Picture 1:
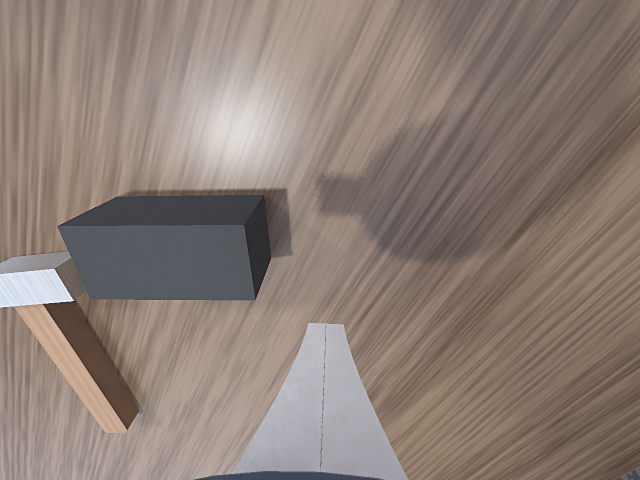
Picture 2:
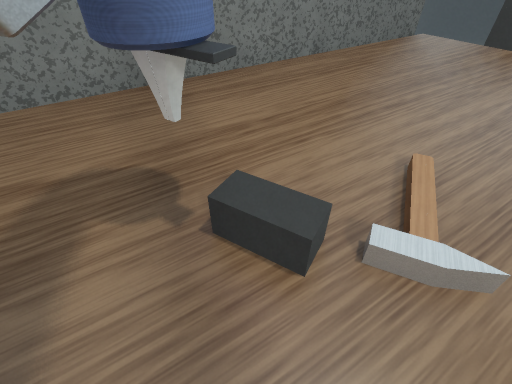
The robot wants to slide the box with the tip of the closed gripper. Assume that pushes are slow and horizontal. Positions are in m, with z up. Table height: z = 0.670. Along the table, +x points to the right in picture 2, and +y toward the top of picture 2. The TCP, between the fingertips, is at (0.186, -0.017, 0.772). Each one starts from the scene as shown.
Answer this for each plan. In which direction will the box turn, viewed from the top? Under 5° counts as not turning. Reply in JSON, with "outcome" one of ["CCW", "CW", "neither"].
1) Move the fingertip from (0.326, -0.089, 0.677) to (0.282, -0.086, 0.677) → {"outcome": "CW"}
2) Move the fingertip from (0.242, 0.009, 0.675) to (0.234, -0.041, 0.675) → {"outcome": "CCW"}
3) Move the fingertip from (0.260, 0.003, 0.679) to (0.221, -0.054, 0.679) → {"outcome": "CCW"}
